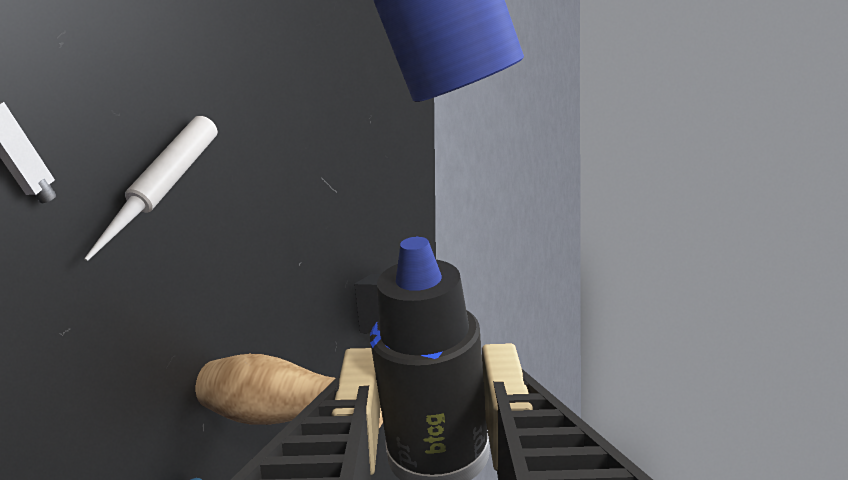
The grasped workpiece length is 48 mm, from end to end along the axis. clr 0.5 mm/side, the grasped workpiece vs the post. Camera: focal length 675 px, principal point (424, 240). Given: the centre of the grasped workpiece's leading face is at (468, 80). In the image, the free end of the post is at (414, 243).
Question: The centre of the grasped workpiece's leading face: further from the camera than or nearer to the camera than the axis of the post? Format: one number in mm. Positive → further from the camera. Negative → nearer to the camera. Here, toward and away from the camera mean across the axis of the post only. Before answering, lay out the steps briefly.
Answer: Leading end at (468, 80), post at (414, 243)
Gap along the axis ≈ 22.9 mm
Pushed straight on, it lands at (476, 207)
Its miss has a component of 30.2 px further from the camera
Scale that way ≈ 2.46 px/mm
Offset = 30.2 / 2.46 = 12.3 mm
Answer: 12.3
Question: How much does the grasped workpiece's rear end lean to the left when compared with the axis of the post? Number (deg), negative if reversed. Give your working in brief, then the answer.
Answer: Leading end at (468, 80)
10 mm back along its center line: (446, 21)
If it were straight, that would be at (464, 17)
The difference has a component of 17.5 px to the left
At about 6.27 px/mm, that's 17.5 / 6.27 = 2.8 mm
Its rear end leans asin(2.8 / 10) = 16° that way, so its leading end points to the right
Answer: 16
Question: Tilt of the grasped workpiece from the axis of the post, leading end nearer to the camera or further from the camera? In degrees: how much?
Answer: 10 degrees nearer
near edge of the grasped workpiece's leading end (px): (468, 84)
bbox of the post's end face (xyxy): [400, 236, 428, 249]
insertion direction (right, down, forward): [0.10, 0.89, 0.44]
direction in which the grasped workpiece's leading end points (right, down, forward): [0.37, 0.89, 0.26]
